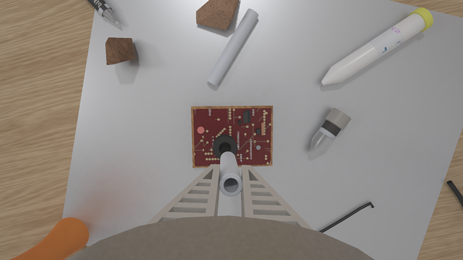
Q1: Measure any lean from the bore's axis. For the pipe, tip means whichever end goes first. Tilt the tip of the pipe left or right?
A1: Left

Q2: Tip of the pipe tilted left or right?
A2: Right

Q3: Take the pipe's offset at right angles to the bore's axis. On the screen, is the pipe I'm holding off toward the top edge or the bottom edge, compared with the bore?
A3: top

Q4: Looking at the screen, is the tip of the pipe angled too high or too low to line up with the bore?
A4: Too low
